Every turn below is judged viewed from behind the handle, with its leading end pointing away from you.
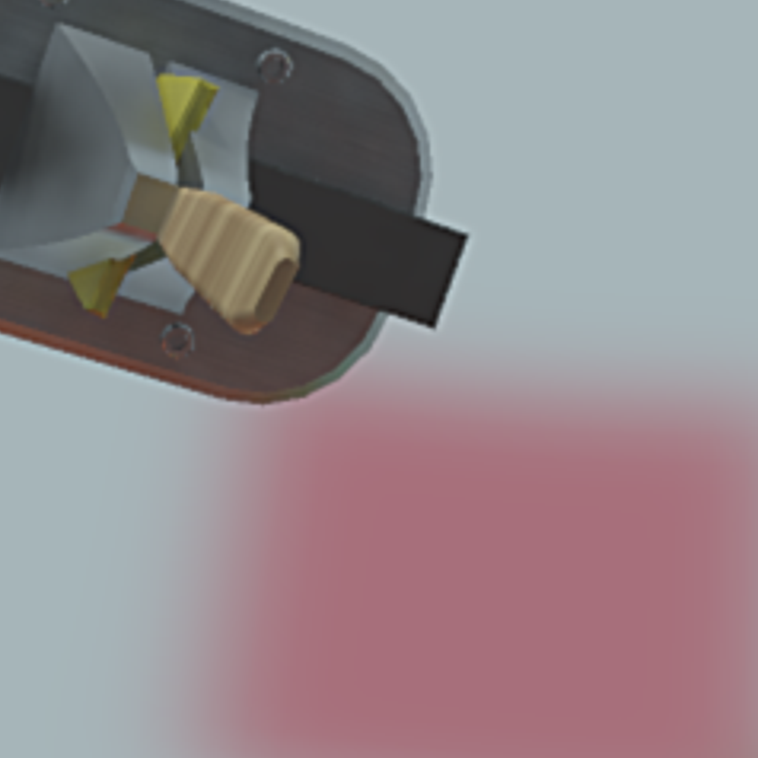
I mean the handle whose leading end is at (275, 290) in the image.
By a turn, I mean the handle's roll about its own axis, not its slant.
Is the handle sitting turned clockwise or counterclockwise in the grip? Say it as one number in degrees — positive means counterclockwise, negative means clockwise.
+8

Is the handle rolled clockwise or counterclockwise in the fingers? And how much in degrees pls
Counterclockwise, 8°
